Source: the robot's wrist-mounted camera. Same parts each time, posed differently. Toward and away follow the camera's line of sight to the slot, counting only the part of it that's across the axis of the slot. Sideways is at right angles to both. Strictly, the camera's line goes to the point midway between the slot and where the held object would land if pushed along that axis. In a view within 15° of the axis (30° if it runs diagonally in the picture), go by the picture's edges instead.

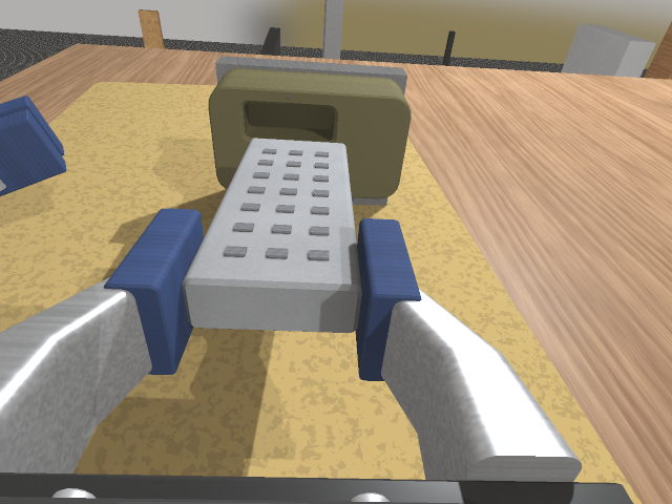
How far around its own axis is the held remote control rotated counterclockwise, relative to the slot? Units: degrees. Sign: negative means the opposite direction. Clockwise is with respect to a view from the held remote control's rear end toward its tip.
0
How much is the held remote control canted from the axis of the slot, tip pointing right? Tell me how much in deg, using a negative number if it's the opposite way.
2
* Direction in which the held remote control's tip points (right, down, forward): [-0.02, -0.55, 0.84]

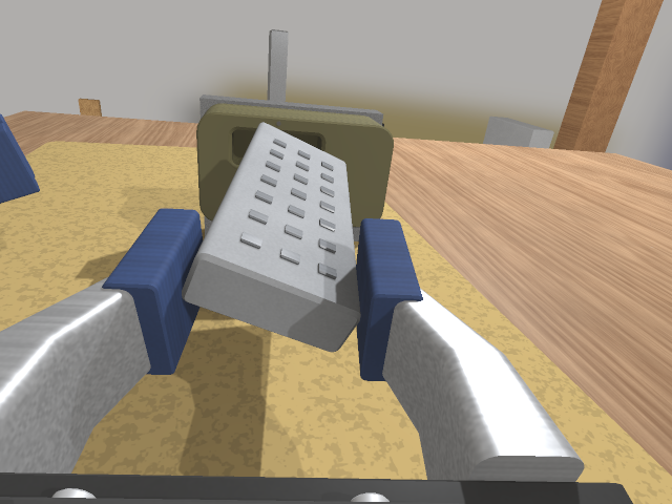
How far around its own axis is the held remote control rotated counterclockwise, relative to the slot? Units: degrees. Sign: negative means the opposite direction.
-21
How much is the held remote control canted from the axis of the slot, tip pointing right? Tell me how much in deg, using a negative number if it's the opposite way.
9
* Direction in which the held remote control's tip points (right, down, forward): [-0.02, -0.55, 0.84]

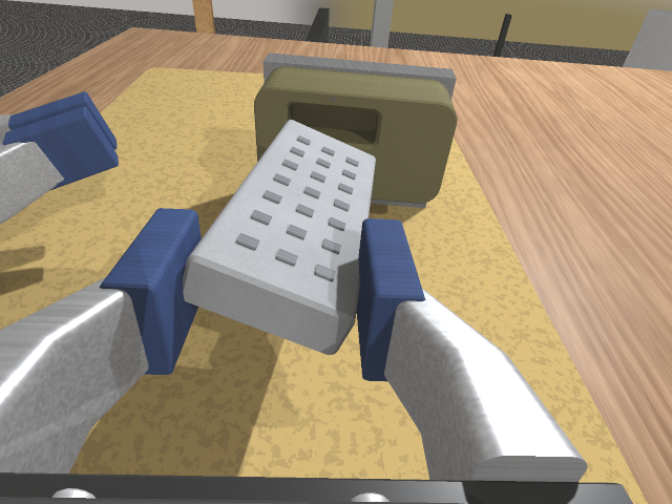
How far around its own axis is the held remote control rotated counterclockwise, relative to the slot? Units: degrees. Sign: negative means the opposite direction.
-18
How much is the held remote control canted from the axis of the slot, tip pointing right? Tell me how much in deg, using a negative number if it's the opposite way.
4
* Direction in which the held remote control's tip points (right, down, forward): [0.12, -0.57, 0.81]

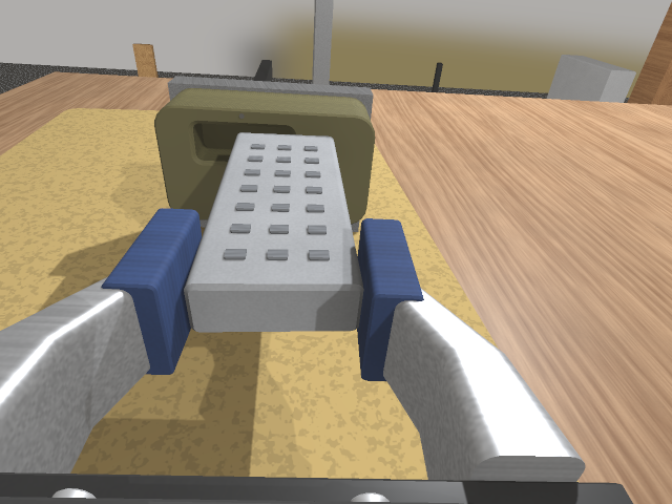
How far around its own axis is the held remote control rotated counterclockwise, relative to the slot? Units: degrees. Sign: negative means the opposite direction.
0
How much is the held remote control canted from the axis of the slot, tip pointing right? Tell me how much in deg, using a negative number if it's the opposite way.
-2
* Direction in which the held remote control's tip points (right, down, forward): [-0.08, -0.58, 0.81]

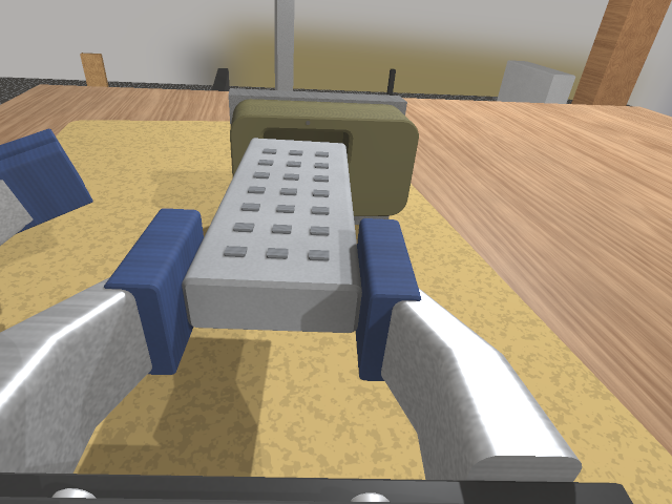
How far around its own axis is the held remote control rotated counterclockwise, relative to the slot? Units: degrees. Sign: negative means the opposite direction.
0
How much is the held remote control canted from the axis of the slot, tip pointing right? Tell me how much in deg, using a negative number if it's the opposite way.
8
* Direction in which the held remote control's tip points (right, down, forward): [-0.02, -0.55, 0.84]

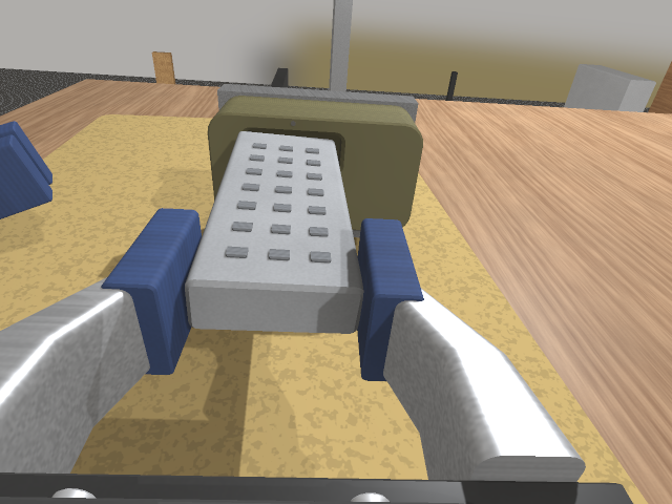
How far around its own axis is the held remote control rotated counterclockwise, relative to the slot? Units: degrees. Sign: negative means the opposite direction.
-3
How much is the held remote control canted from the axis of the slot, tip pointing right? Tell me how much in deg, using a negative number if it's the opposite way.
-4
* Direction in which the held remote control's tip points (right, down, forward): [-0.08, -0.57, 0.82]

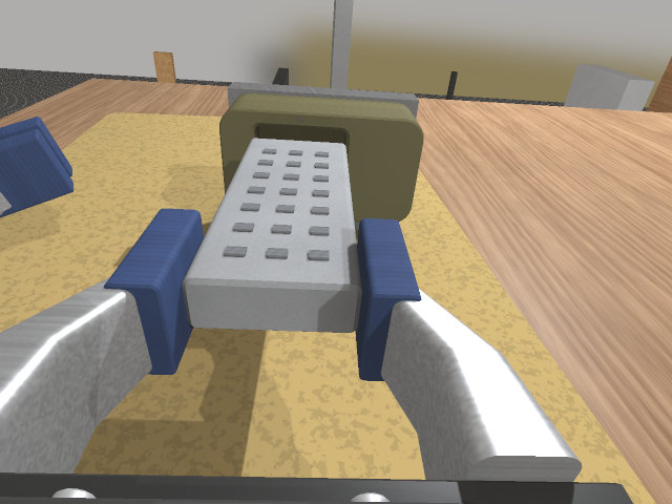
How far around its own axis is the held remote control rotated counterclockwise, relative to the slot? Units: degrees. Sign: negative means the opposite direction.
0
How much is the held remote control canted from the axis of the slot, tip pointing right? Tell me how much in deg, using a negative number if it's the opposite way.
0
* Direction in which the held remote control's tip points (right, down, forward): [-0.02, -0.55, 0.84]
